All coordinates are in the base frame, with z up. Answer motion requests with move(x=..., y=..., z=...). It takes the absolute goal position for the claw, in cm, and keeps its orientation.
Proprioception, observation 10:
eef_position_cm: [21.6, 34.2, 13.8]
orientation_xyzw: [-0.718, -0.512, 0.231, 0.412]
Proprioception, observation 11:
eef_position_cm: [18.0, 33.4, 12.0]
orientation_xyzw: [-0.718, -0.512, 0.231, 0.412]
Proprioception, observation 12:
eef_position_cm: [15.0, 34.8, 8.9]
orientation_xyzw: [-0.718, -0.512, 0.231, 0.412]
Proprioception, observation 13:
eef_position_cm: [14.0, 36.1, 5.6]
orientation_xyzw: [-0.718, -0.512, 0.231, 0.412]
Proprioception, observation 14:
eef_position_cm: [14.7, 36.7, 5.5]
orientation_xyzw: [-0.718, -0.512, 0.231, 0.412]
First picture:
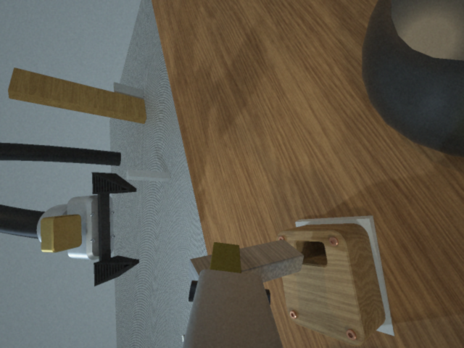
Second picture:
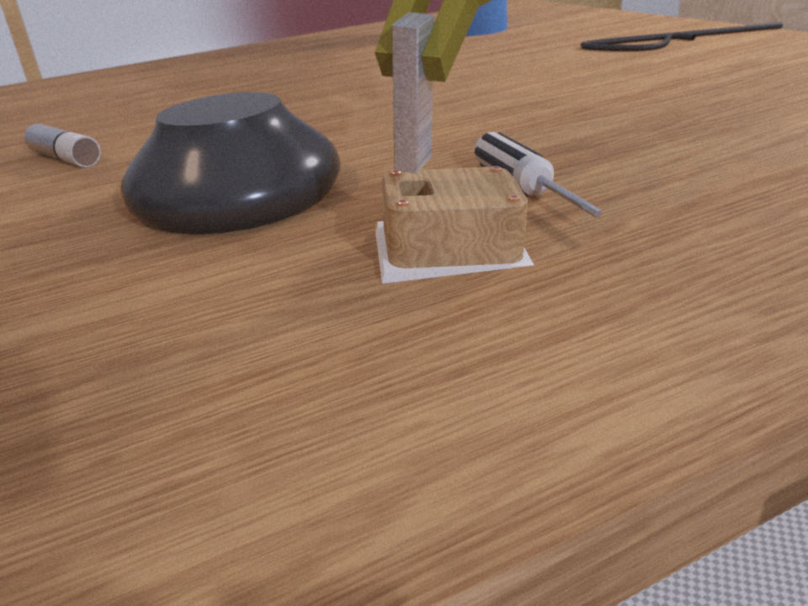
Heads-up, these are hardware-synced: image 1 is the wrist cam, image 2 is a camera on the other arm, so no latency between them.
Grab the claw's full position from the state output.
[14.7, 36.7, 5.5]
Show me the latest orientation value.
[-0.718, -0.512, 0.231, 0.412]
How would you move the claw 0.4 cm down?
move(x=14.7, y=36.7, z=5.1)
